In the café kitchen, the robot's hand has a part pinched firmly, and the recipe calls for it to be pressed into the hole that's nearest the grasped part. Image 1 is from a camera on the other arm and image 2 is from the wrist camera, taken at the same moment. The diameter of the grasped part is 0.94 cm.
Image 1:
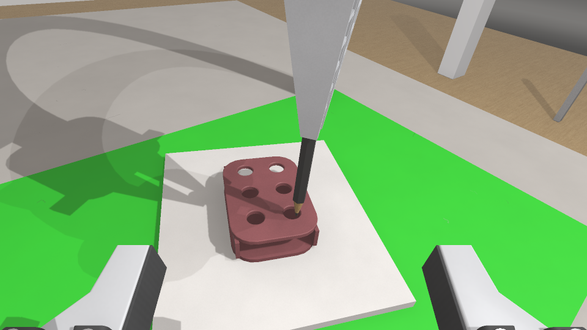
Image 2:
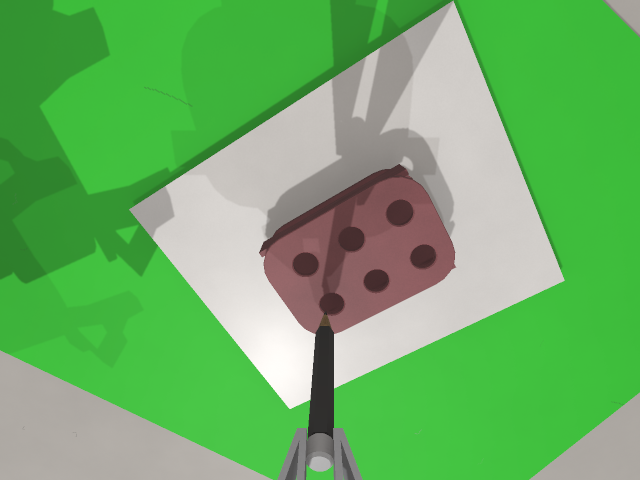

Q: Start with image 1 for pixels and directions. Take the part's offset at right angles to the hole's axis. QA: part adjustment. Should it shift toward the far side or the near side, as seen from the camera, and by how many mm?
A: Far side, 4 mm

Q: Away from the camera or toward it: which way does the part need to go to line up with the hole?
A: away

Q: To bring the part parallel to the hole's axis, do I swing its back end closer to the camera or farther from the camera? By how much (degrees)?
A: 3° farther

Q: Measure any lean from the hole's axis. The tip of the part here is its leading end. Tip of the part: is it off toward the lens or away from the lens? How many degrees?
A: Away from the lens, 3°

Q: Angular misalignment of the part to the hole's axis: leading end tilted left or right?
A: Left

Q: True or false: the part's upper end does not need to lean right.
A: true

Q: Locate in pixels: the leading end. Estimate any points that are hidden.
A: (296, 215)

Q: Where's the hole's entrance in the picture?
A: (291, 212)

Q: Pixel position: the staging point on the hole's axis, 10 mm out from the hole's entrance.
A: (292, 202)

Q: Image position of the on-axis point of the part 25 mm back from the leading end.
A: (300, 192)

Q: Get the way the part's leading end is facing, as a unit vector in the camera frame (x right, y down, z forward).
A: [-0.11, 0.75, 0.65]

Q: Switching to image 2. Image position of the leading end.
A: (325, 312)

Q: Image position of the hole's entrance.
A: (332, 304)

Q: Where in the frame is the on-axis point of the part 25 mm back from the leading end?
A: (324, 341)

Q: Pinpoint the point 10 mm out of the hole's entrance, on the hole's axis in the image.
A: (332, 314)

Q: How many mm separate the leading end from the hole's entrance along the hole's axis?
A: 1 mm

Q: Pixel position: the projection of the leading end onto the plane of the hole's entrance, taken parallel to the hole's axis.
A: (325, 311)

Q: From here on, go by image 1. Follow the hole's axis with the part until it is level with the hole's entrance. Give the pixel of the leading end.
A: (296, 216)

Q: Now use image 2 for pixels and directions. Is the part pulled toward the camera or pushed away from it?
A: pushed
